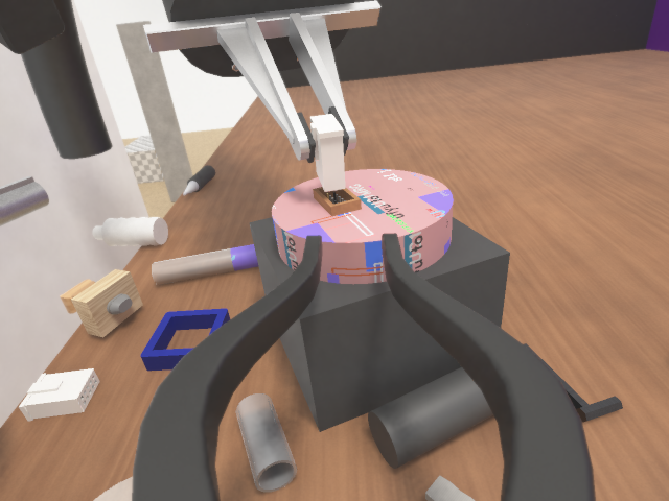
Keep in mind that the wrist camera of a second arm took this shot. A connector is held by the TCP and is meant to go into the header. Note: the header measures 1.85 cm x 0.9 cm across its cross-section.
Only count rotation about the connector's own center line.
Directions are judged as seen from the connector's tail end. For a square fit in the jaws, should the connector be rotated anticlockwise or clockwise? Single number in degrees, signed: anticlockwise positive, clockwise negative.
9.6

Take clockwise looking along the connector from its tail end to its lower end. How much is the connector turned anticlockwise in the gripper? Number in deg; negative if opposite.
-9.6

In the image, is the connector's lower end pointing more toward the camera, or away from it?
Away
